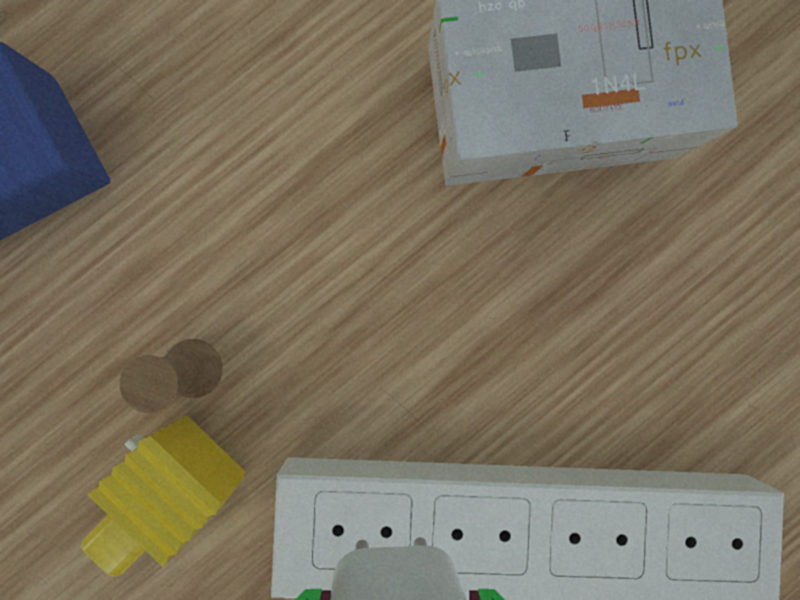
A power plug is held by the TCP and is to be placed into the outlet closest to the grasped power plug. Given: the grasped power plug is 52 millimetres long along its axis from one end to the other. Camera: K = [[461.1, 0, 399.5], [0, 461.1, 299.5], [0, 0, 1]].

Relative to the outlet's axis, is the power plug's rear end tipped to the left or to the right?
right
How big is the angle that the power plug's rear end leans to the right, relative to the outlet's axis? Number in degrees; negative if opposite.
3
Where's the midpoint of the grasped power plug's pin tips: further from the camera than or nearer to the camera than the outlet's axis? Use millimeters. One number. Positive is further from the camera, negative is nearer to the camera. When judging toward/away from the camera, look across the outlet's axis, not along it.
-11.4
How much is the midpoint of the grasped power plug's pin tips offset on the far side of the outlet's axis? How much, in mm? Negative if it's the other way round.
-11.4
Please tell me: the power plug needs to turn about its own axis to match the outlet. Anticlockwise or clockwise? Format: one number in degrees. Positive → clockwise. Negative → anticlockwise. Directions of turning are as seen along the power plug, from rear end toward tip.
3
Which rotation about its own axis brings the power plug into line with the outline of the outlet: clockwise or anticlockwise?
clockwise
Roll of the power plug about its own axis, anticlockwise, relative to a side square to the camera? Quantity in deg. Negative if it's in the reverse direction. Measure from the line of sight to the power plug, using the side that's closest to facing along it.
-6
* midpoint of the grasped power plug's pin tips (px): (391, 544)
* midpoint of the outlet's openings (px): (362, 531)
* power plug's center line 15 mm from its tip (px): (394, 570)
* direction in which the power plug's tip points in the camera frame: [-0.08, 0.00, 1.00]
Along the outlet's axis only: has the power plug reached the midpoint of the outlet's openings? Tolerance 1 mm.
no
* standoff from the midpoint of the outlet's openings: 30.1 mm
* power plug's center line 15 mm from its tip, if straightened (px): (391, 570)
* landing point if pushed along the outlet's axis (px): (390, 503)
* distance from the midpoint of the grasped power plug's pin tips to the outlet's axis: 15.5 mm
